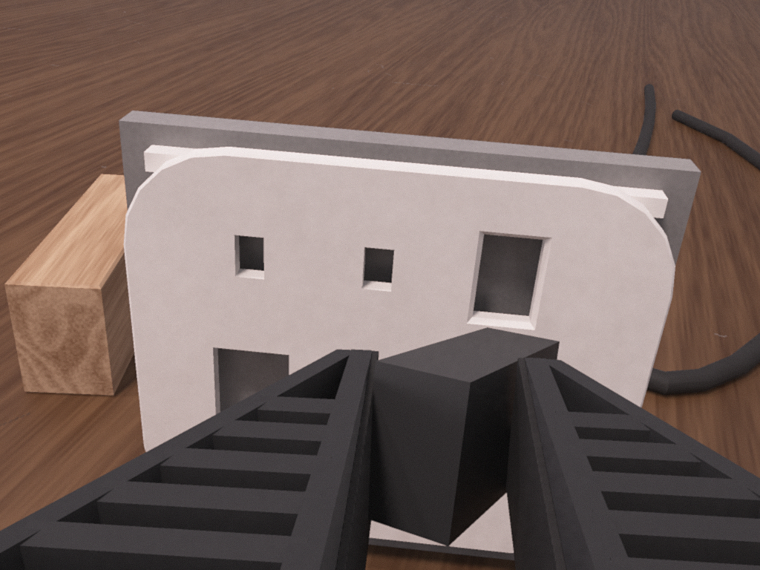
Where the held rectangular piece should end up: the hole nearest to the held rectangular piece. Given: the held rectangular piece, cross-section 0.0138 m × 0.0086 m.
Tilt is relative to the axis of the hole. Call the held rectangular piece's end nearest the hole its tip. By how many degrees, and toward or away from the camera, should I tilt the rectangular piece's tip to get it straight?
27.3 degrees, toward the camera.
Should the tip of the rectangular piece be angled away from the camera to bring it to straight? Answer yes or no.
no
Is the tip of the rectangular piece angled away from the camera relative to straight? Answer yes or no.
yes
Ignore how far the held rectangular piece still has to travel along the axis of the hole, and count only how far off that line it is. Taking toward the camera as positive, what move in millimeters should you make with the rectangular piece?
-1.9 mm
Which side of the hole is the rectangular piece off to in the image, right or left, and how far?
Left, 1.1 mm
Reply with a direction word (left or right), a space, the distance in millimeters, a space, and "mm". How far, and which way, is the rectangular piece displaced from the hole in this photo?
left 1.1 mm
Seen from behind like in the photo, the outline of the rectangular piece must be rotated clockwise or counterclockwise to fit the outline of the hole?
clockwise
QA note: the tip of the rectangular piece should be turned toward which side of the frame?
Left
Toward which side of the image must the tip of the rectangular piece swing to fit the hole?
Left
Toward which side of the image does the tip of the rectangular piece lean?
Right
